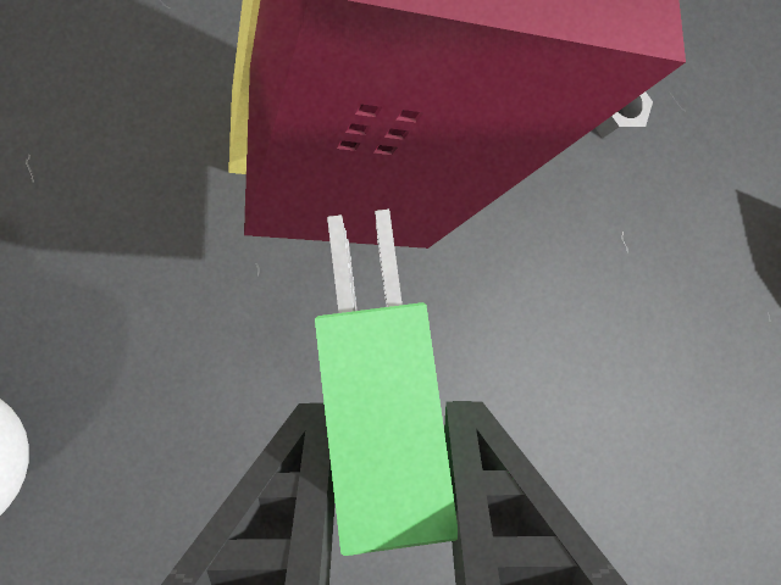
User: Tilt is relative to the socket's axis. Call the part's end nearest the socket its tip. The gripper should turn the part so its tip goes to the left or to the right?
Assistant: So the tip goes to the right.

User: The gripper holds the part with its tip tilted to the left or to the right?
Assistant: The tip is tilted to the left.

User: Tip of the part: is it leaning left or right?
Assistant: Left.

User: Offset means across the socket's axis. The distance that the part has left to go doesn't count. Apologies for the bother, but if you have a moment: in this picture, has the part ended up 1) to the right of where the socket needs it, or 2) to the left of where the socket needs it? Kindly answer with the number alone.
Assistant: 2

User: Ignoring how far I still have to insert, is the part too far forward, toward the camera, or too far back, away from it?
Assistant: It's too far forward.

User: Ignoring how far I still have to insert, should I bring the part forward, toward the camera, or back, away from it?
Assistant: I should bring it back.

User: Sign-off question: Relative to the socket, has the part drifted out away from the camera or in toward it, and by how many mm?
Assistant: In toward the camera, 4.3 mm
